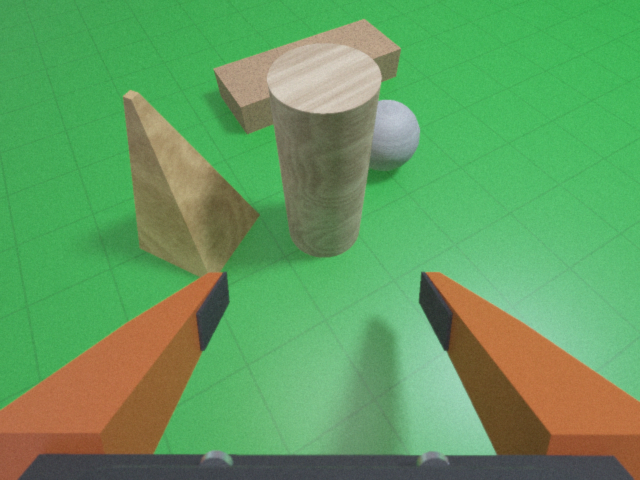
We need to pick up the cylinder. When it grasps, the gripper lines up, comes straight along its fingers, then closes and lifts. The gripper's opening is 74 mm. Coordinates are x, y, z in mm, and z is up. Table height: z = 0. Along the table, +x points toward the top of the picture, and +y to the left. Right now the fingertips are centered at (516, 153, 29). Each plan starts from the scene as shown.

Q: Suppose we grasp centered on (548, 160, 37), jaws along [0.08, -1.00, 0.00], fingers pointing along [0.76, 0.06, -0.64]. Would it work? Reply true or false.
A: false

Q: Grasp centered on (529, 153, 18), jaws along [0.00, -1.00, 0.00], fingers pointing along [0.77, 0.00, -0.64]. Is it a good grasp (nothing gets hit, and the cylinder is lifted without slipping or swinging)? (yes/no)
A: no

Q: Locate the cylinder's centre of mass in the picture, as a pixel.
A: (324, 169)
